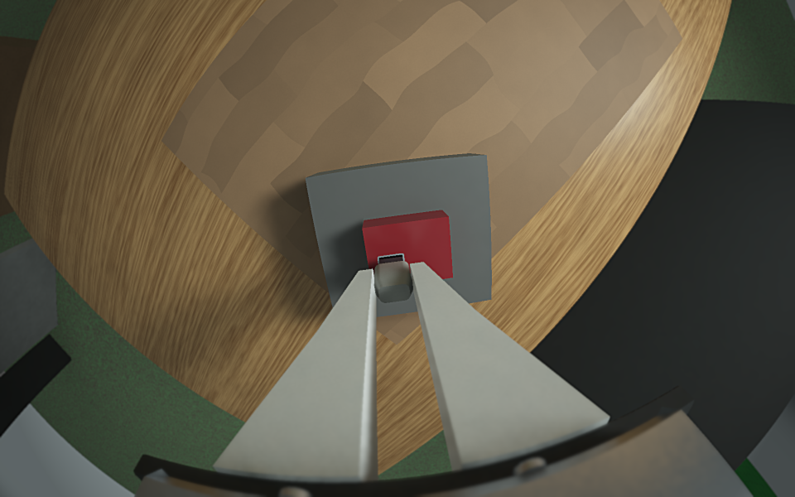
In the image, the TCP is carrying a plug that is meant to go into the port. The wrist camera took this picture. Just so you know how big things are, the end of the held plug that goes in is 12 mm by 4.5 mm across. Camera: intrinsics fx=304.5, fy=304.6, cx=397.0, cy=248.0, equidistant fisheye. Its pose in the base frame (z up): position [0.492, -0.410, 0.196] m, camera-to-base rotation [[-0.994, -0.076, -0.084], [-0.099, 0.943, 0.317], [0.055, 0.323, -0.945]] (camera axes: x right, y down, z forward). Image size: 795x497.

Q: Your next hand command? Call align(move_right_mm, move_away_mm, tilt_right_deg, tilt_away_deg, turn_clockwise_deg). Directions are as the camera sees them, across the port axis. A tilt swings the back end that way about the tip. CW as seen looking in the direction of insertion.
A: align(0.0, 0.1, 0, 0, 0)
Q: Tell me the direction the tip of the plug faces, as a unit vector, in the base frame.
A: [0.00, 0.00, -1.00]
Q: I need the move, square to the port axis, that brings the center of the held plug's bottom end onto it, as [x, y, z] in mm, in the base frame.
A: [0.0, 0.1, 0.0]
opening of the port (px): [391, 260]
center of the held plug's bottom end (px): [391, 262]
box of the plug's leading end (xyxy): [378, 256, 403, 267]
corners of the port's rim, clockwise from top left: [378, 257], [402, 254], [403, 262], [380, 266]
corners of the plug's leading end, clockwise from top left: [378, 259], [402, 256], [403, 264], [380, 267]
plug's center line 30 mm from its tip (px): [393, 288]
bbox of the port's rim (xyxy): [378, 254, 403, 266]
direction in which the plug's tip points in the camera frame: [-0.05, -0.32, 0.95]
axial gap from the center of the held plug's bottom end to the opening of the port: 3 mm
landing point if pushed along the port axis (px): [391, 260]
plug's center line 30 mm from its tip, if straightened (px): [394, 288]
